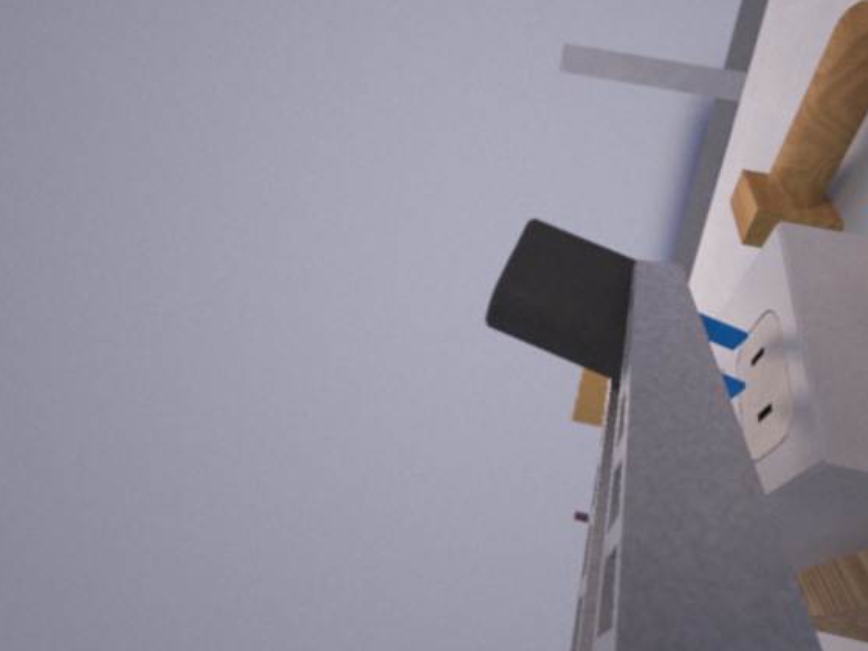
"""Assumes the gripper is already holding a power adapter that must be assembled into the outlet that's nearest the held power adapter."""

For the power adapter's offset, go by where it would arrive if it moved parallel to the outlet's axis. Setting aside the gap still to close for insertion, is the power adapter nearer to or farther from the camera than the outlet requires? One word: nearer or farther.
farther
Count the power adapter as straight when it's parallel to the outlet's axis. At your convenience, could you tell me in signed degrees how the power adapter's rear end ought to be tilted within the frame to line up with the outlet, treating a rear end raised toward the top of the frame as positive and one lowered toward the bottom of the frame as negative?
-12°
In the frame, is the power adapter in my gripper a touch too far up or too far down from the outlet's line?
up
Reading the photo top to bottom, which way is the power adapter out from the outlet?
Toward the top
